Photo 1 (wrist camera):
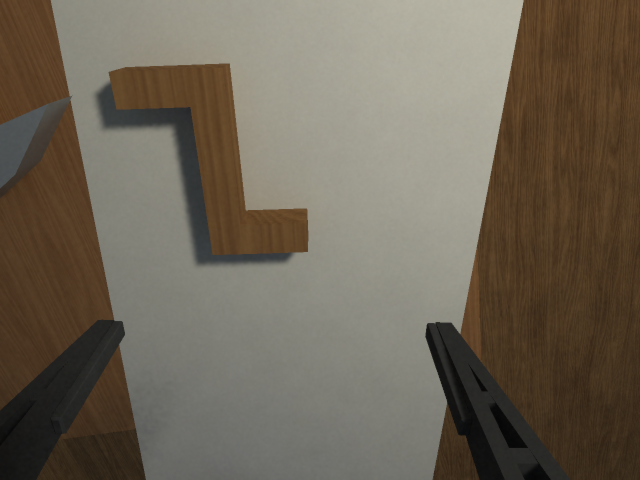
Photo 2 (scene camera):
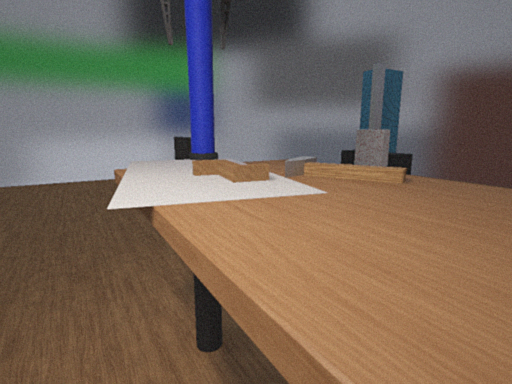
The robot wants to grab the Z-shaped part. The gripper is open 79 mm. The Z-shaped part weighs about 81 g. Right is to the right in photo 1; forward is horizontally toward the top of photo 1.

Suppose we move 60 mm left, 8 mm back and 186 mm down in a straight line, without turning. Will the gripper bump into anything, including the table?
No
